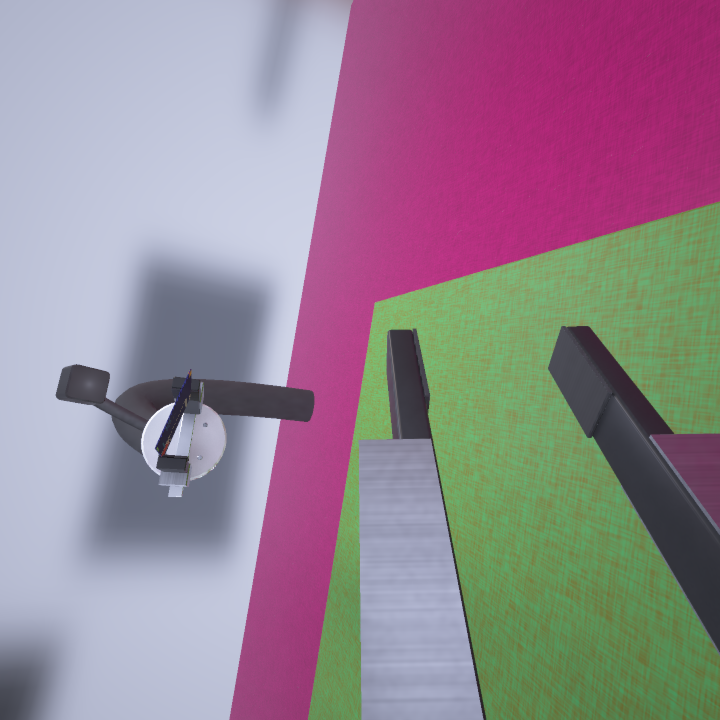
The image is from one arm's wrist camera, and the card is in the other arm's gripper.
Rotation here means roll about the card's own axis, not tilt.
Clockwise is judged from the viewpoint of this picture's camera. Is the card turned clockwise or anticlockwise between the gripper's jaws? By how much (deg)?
13° clockwise
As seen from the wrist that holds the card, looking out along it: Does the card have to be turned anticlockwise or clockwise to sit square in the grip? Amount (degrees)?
13° clockwise
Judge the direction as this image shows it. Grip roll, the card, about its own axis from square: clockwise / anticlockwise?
Clockwise
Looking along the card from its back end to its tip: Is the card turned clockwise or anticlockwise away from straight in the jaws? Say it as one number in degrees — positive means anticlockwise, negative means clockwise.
13
